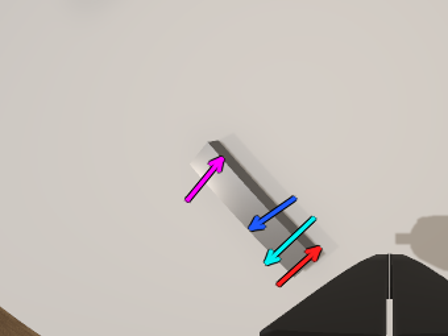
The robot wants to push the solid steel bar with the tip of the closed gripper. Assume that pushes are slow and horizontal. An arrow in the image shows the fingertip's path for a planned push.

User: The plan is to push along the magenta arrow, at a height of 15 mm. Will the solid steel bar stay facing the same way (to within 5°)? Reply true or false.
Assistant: false
